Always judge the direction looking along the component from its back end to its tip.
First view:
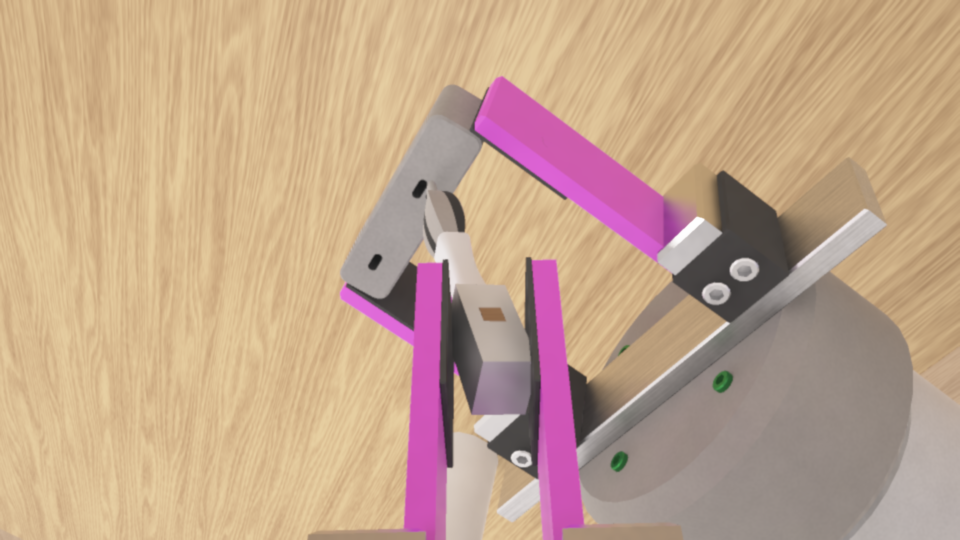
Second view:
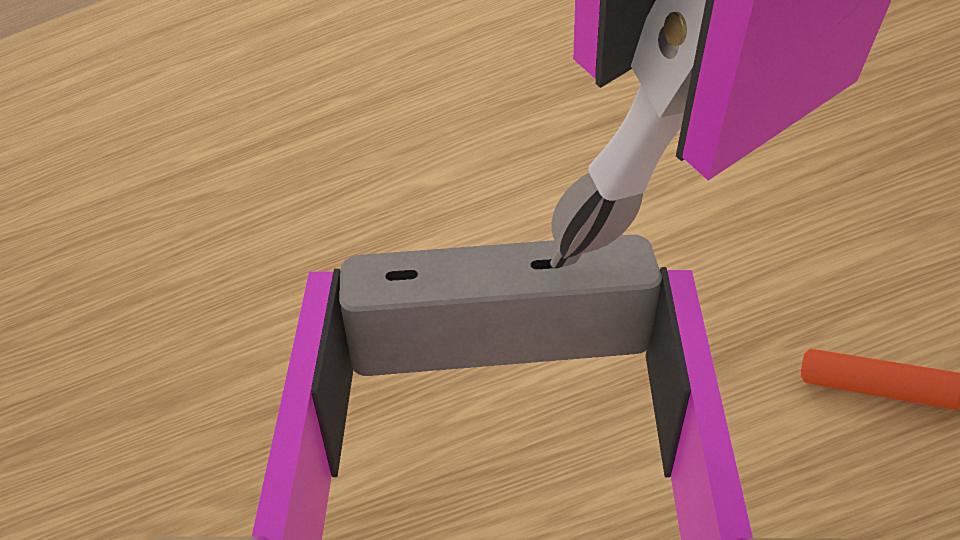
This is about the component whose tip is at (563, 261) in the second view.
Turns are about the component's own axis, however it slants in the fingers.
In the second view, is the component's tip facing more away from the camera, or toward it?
Away

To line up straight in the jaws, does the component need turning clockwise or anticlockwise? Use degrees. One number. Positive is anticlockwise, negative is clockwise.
11.7
